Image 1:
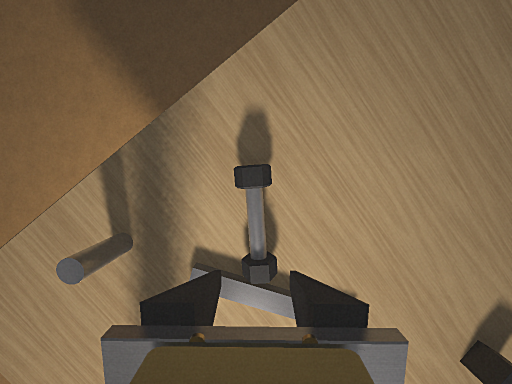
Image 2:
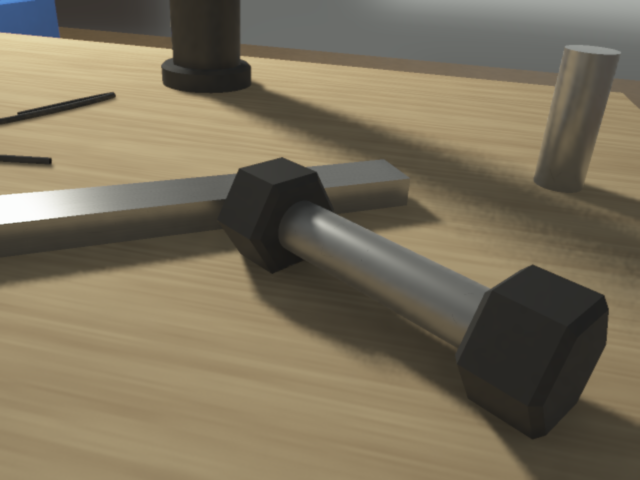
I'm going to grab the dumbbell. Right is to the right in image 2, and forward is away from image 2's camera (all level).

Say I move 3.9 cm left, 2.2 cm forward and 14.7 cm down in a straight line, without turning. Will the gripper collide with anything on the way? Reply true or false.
false
